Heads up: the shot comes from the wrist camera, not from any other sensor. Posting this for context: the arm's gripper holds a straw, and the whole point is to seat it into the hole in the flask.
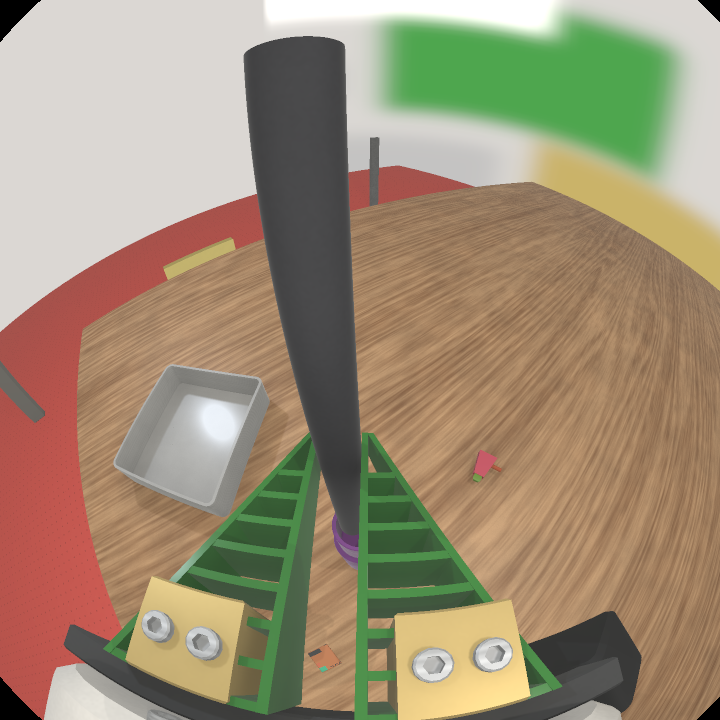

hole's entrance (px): (359, 524)
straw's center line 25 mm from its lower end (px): (348, 502)
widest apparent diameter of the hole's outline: 48 px
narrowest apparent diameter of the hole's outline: 44 px
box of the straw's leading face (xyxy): [339, 511, 366, 535]
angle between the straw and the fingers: 77.6°
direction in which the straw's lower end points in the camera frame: [0.01, 0.73, 0.68]
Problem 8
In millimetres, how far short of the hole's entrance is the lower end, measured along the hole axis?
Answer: Can't tell exactly from nearly end-on: about 0 to 7 mm. A side view would settle it.
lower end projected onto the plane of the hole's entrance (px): (353, 524)
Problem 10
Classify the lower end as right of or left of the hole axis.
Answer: left
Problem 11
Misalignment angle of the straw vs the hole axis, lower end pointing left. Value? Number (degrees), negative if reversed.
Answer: -0.8
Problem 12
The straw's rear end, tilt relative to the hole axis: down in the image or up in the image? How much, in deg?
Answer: 4.3° up
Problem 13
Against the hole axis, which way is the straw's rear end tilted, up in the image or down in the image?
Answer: up
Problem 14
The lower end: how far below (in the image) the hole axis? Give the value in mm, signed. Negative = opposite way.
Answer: -0.1
